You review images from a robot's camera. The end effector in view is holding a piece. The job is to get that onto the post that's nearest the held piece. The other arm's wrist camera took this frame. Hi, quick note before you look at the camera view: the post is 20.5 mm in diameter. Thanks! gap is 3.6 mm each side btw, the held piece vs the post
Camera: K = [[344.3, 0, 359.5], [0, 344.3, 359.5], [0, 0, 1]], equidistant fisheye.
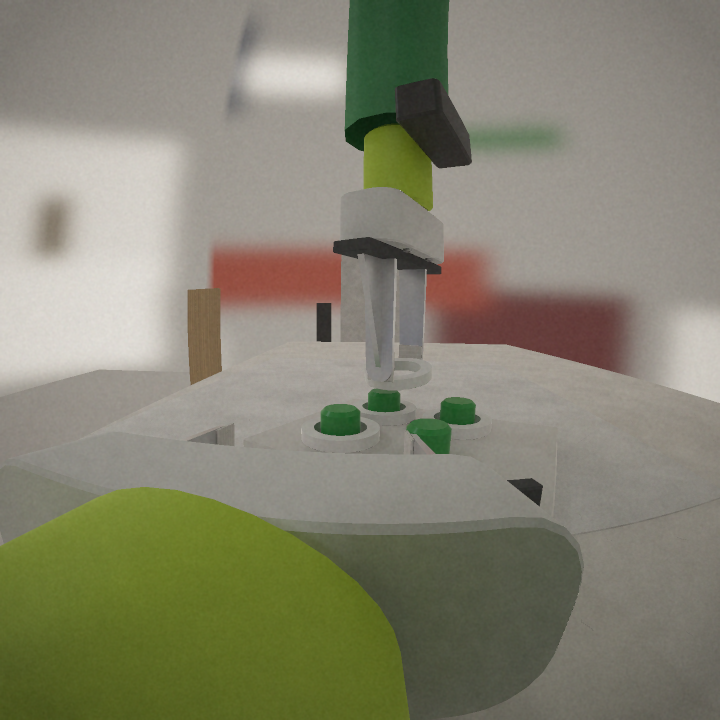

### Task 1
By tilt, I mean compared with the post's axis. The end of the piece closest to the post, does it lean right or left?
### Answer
It leans right.
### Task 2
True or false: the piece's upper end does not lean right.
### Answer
true
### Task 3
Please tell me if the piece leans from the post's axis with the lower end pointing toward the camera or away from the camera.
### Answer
away
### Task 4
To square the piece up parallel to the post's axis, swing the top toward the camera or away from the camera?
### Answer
away
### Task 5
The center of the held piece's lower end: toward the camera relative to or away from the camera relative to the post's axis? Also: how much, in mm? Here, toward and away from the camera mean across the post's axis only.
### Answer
Unclear from this view: somewhere between 15 mm toward and 3 mm toward. I'd look again from closer, or from another side.
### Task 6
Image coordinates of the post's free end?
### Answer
(384, 390)
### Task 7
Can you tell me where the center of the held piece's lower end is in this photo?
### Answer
(398, 377)
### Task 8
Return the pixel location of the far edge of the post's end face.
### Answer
(384, 387)
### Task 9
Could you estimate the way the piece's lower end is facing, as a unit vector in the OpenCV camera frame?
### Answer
[0.09, 0.95, 0.29]
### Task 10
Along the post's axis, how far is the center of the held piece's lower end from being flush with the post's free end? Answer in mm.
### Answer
9 mm
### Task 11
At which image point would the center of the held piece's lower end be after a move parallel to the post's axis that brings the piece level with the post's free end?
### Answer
(398, 392)
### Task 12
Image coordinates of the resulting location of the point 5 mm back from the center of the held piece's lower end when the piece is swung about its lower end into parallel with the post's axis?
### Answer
(398, 369)
